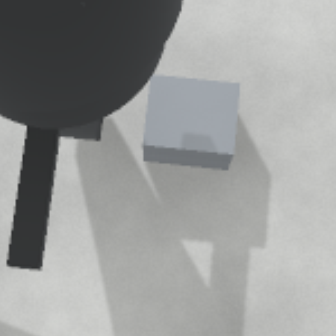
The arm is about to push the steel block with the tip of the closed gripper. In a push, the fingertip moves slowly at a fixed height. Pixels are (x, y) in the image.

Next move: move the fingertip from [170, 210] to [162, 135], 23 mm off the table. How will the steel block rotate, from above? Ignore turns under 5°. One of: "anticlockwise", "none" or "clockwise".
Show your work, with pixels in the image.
In the image, it goes mostly up.
The center of mass is at [190, 123]. Projected to the push's height, it's at [191, 117].
The push's line passes left of the center of mass.
Pushing up, left of the center of mass, turns it clockwise.
Answer: clockwise
